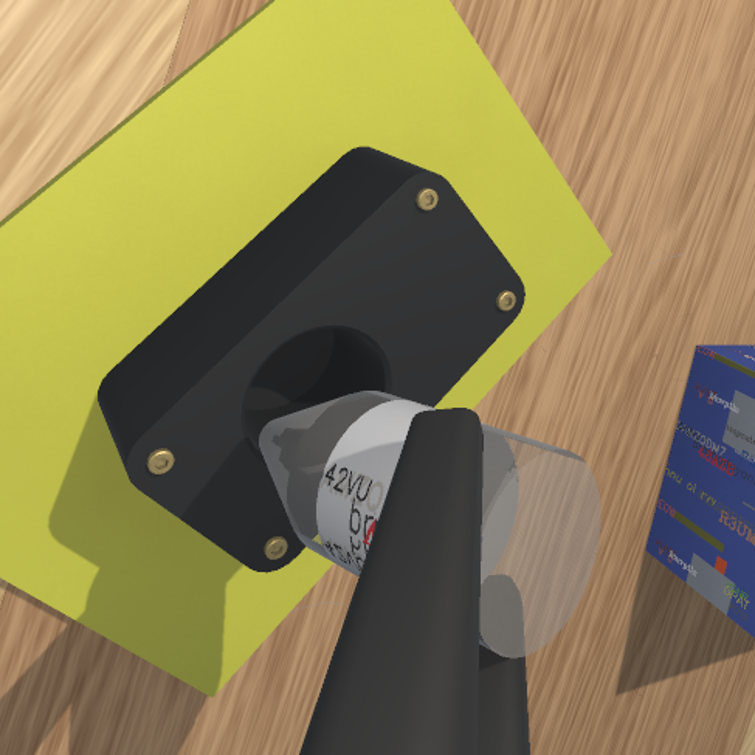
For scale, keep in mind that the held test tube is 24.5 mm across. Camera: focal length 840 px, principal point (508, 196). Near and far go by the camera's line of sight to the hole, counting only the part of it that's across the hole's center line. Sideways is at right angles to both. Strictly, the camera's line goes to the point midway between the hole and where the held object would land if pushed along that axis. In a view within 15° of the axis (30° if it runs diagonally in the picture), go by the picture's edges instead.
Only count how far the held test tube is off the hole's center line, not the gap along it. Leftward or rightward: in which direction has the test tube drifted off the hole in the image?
Leftward
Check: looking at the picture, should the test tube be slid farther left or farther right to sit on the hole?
Farther right
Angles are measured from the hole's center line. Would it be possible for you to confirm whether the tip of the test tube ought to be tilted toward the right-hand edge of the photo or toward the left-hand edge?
It ought to be tilted toward the right-hand edge.
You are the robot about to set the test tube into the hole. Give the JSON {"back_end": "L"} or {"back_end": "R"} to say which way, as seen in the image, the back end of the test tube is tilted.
{"back_end": "R"}
